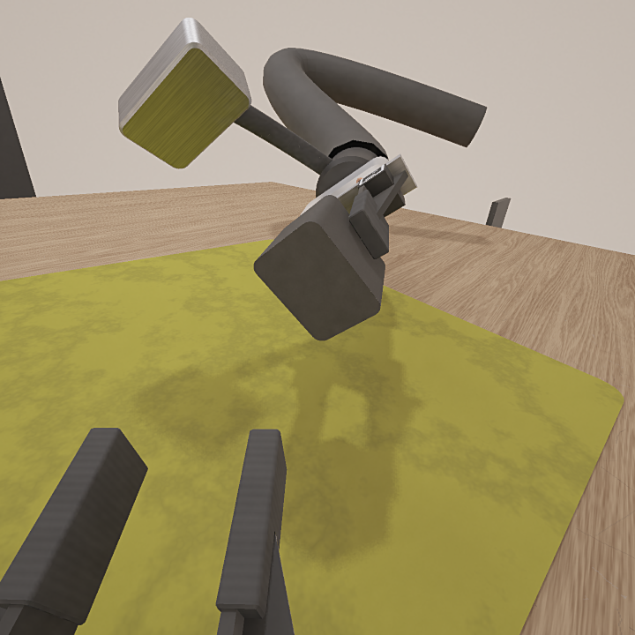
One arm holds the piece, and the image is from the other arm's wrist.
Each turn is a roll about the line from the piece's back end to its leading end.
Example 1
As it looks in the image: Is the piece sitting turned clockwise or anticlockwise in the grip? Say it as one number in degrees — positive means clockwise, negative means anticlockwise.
-4
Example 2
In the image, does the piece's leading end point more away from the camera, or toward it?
toward
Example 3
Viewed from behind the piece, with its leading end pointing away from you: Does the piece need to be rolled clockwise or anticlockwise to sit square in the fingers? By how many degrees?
anticlockwise, 4 deg
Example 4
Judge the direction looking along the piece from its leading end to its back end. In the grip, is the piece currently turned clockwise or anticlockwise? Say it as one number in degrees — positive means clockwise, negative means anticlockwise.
-4
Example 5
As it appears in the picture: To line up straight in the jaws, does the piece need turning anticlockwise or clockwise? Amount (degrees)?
clockwise, 4 deg
